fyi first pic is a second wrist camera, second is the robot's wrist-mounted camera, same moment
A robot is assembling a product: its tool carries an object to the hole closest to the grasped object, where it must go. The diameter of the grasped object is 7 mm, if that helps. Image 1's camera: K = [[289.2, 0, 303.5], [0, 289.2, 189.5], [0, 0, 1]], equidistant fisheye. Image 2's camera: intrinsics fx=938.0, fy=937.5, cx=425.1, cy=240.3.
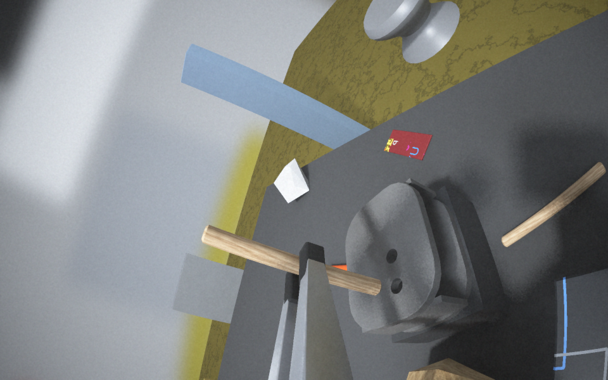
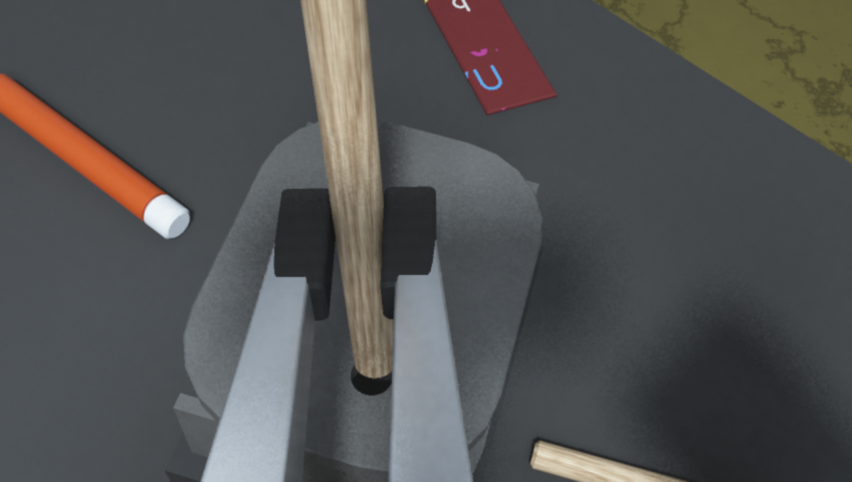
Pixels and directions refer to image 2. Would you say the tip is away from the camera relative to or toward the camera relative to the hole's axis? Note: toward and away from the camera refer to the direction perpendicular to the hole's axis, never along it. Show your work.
Image 2: tip at (375,362), hole at (371,375)
Image 1: tip at (378,287), hole at (396,286)
Let g be the gap along the axis, d the offset away from image 2's camera, and s the offset to the right in image 2
s ≈ 0.6 mm
In image 2 it looks 2.1 mm out along the axis: 0.41 g + 0.91 d = 2.1
In image 1 it looks 7.5 mm out along the axis: 0.7 g + 0.51 d - 0.5 s = 7.5
Solving: g = 14.1 mm, d = -4.0 mm
=> toward

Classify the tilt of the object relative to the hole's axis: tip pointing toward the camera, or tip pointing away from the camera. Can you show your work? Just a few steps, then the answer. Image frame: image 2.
If it were straight, the object would be seen about 25° from end-on
It's seen about 34° from end-on
Its rear end leans 34 - 25 = 9° away from the camera, so its tip points toward the camera
=> toward

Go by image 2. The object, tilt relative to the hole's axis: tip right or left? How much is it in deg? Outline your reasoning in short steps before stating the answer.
Tip at (375,362)
50 mm back along its center line: (349,134)
If it were straight, that would be at (383,180)
The difference has a component of 36.8 px left
At about 8.32 px/mm, that's 36.8 / 8.32 = 4.4 mm
Its rear end leans asin(4.4 / 50) = 5° that way, so its tip points right
=> 5° right
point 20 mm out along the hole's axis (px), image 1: (364,278)
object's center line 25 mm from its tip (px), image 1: (325,273)
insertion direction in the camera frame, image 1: [0.86, 0.34, 0.38]
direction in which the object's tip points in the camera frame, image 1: [0.91, 0.35, 0.21]
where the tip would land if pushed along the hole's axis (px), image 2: (374,397)
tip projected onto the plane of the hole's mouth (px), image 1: (400,292)

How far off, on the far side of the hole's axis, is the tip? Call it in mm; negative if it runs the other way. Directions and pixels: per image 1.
-3.3

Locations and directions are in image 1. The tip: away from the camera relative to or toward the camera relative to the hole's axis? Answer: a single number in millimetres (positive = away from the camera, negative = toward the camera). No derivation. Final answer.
-3.3

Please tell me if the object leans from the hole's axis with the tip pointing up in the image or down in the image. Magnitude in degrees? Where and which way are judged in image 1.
2° down

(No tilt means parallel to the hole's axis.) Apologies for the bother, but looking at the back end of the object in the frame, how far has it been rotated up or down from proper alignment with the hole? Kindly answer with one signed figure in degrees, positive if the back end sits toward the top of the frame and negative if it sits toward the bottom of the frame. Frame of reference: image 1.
+2°
